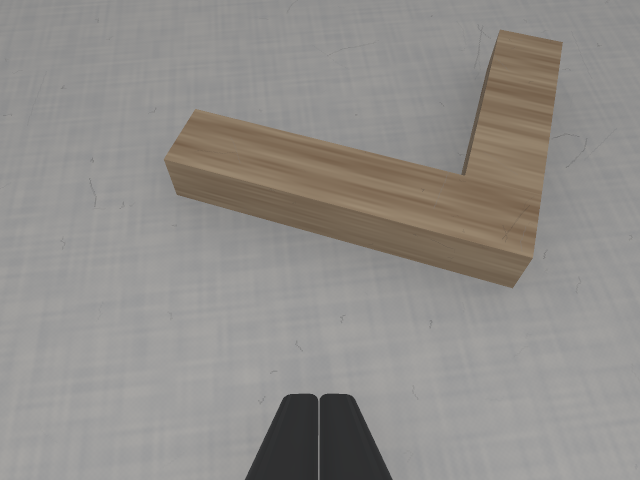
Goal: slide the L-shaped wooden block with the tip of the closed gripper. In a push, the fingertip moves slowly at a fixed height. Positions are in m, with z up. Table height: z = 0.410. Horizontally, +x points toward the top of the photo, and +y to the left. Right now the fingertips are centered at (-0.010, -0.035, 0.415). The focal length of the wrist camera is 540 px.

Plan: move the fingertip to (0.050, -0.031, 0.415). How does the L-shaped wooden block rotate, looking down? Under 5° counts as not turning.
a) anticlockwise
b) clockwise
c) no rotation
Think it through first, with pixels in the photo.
The push goes from (318, 404) to (300, 162).
In the photo, it goes mostly up.
The center of mass is at (415, 164). Projected to the push's height, it's at (413, 169).
The push's line passes left of the center of mass.
Pushing up, left of the center of mass, turns it clockwise.
Answer: b

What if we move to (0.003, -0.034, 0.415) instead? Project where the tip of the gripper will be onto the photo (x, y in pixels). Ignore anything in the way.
(314, 338)

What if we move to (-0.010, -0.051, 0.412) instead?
(398, 406)

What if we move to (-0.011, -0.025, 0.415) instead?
(268, 409)

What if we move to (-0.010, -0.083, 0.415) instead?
(565, 402)
